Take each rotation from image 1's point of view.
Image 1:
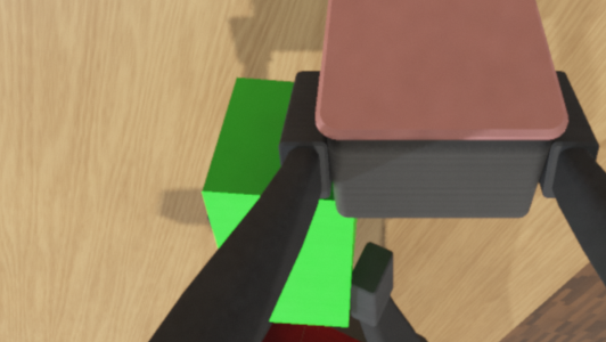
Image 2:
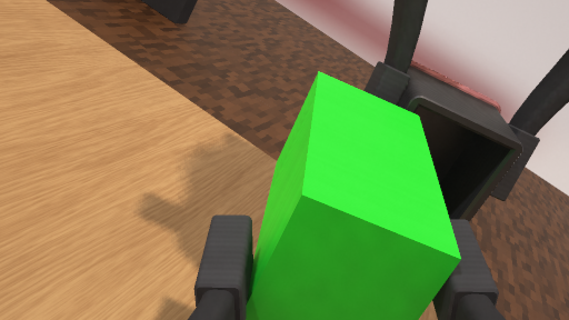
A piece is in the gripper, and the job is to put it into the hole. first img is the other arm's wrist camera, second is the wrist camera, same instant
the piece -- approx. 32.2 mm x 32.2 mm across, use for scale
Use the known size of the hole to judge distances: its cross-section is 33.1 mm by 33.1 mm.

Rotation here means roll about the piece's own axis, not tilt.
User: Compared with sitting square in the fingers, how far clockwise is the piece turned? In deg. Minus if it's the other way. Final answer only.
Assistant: -22

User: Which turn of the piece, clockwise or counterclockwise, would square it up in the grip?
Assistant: Clockwise

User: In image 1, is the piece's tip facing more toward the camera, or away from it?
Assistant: Toward
